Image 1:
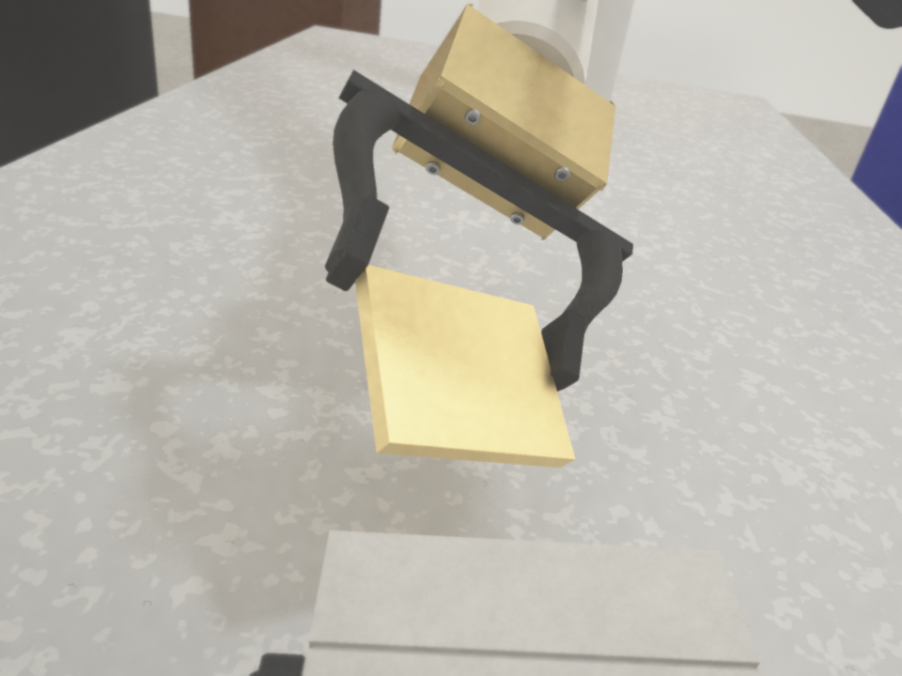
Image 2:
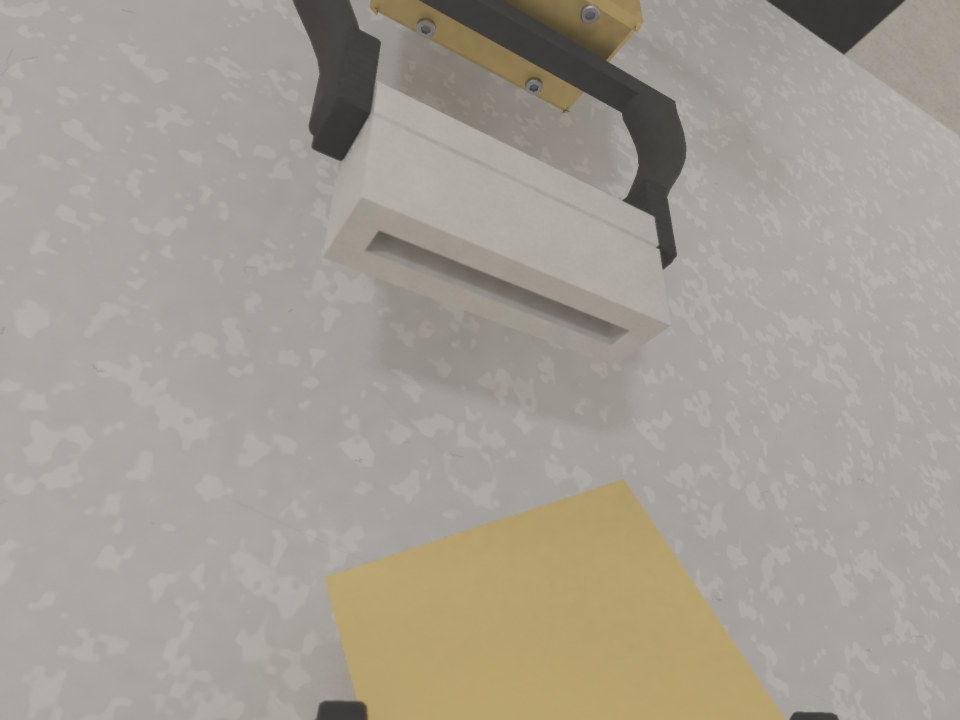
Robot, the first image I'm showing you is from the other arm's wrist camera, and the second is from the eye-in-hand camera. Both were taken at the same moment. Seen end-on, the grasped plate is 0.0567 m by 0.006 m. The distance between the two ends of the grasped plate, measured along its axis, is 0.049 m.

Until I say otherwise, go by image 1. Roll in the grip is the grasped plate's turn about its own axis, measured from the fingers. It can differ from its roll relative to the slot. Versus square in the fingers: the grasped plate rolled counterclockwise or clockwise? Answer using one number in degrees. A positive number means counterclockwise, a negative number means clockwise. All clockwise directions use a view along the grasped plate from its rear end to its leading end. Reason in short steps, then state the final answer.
Across its leading end, its midline runs from (383, 448) to (567, 464)
Square in the fingers, that would run from (380, 451) to (571, 461)
So it's rolled about 3° counterclockwise
Answer: 3
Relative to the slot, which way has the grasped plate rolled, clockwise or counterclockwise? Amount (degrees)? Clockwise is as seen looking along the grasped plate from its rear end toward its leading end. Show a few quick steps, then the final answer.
Across its leading end, its midline runs from (383, 448) to (567, 464)
Matched to the slot, that would run from (367, 471) to (593, 443)
So it's rolled about 28° counterclockwise
Answer: counterclockwise, 28 deg
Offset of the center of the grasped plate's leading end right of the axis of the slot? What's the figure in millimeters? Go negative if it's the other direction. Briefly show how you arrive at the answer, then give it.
Leading end at (483, 456), slot at (520, 572)
Gap along the axis ≈ 43.4 mm
Pushed straight in, it lands at (489, 617)
Its miss has a component of 32.7 px left
Scale that way ≈ 5.32 px/mm
Offset = 32.7 / 5.32 = 6.1 mm
Answer: -6.1
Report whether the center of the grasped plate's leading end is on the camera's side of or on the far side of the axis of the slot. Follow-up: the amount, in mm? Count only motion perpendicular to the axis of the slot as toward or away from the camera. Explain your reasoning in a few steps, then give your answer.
Image 1: leading end at (483, 456), slot at (520, 572)
Image 2: leading end at (482, 534), slot at (506, 293)
Let g be the gap along the axis, d the offset away from image 1's camera, and s the offset to the right in image 1
s ≈ -6.2 mm
In image 1 it looks 27.1 mm out along the axis: 0.81 g - 0.59 d - 0.02 s = 27.1
In image 2 it looks 43.0 mm out along the axis: 0.78 g + 0.47 d - 0.41 s = 43.0
Solving: g = 43.5 mm, d = 13.9 mm
Answer: far side, 13.9 mm
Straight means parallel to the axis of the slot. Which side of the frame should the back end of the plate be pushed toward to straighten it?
Right
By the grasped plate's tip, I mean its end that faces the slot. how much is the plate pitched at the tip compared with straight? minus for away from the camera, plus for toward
-25°
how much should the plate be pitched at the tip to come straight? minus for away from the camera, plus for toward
+25°
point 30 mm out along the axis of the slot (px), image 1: (510, 454)
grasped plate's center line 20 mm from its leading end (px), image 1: (469, 384)
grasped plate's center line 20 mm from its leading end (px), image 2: (527, 632)
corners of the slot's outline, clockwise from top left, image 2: (378, 230), (630, 330), (610, 345), (364, 250)
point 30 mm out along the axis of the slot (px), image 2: (506, 430)
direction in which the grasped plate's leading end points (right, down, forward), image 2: [-0.36, -0.63, 0.69]
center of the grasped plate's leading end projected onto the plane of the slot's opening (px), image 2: (485, 336)
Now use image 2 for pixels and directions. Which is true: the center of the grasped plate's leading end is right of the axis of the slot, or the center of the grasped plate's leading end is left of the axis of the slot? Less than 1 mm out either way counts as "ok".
left
